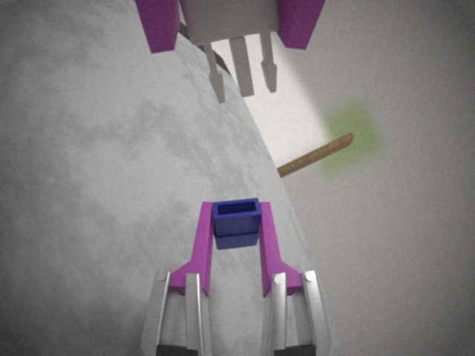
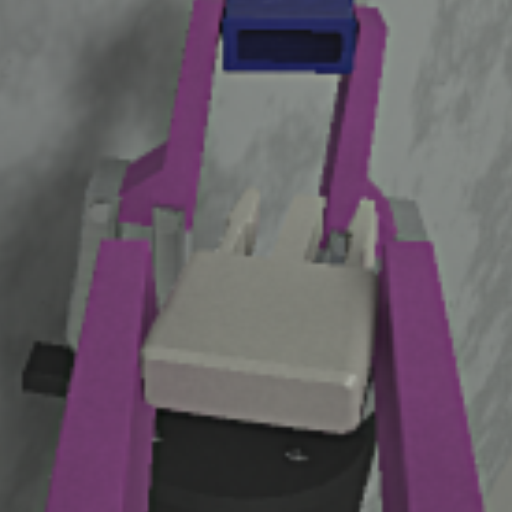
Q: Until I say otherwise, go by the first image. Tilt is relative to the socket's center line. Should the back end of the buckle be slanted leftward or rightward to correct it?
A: It should be slanted rightward.
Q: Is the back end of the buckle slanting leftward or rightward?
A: It slants leftward.
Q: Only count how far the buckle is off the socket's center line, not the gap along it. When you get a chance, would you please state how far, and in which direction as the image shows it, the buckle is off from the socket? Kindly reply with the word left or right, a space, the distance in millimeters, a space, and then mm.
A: right 2.2 mm
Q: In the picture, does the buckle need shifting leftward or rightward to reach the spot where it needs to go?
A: It needs shifting leftward.
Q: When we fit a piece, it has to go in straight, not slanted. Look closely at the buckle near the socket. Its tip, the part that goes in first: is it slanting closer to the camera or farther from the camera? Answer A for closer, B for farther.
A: B
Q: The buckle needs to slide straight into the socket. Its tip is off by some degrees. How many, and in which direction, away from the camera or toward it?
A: 2 degrees, away from the camera.
